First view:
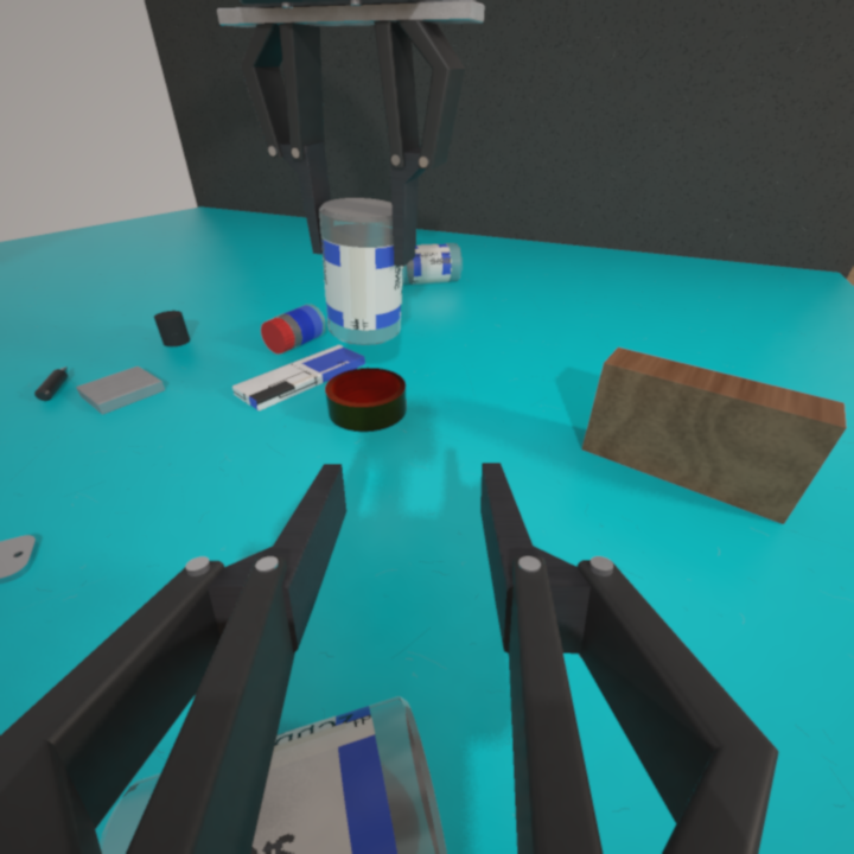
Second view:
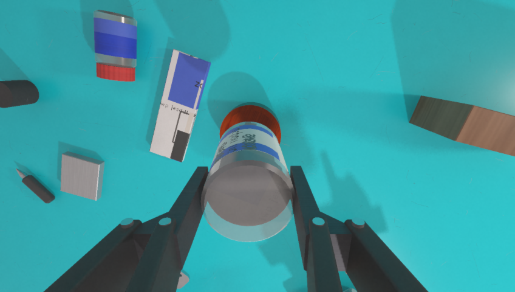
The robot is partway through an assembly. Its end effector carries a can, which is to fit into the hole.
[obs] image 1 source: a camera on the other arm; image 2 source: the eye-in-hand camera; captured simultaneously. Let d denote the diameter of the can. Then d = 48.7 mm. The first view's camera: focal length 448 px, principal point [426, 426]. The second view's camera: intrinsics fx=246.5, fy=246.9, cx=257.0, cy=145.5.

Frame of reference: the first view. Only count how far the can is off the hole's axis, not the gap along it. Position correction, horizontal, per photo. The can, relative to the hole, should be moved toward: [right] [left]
Left
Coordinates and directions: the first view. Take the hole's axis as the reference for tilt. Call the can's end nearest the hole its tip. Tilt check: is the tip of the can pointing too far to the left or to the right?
left
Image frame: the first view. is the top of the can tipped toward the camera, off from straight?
yes
